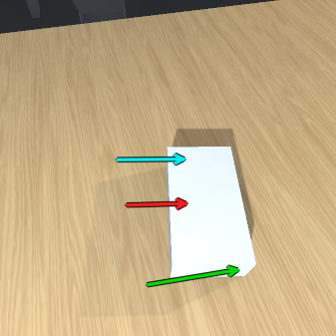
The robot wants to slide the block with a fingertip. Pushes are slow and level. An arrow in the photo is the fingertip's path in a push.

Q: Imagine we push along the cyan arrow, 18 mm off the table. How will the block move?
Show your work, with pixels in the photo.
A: The push goes from [117, 159] to [183, 159].
In the photo, it goes mostly right.
The center of mass is at [203, 206].
The push's line passes above the center of mass.
Pushing right, above the center of mass, turns it clockwise.
Answer: It slides, and turns clockwise by about 20° (seen from above).
